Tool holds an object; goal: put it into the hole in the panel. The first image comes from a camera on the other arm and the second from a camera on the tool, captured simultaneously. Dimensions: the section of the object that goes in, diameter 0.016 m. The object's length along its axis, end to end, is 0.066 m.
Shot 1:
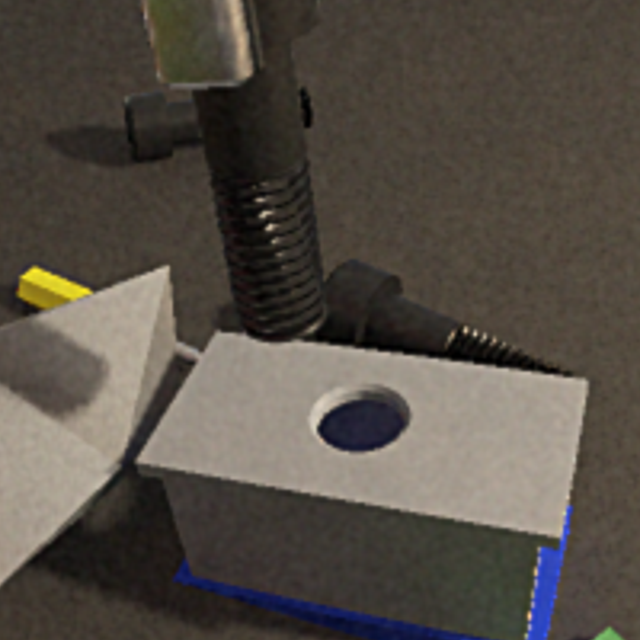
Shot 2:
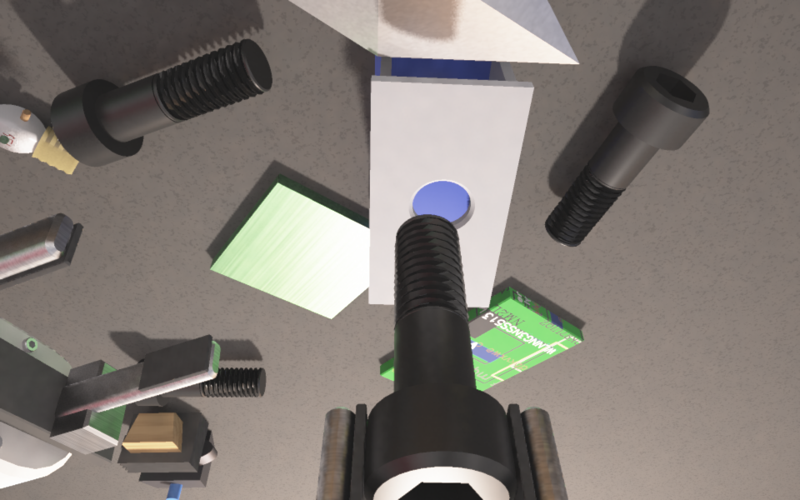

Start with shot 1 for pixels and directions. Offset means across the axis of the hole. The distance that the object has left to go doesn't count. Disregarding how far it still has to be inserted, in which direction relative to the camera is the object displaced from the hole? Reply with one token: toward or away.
toward
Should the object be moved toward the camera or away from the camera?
away from the camera
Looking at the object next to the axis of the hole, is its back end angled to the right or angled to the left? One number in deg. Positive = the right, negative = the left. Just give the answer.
0.0
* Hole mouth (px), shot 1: [359, 416]
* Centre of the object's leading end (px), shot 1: [282, 317]
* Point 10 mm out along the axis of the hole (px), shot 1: [356, 376]
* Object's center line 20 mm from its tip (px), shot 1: [266, 217]
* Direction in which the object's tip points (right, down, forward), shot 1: [0.16, 0.71, 0.68]
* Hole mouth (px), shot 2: [441, 207]
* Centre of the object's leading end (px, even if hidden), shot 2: [426, 237]
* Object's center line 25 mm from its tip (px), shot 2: [430, 312]
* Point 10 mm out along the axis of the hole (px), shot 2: [443, 228]
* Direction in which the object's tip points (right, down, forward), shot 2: [0.00, -0.65, 0.76]
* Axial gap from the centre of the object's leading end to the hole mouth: 26.7 mm
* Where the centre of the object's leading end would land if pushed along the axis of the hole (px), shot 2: [423, 177]
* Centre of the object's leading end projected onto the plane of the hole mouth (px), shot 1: [299, 430]
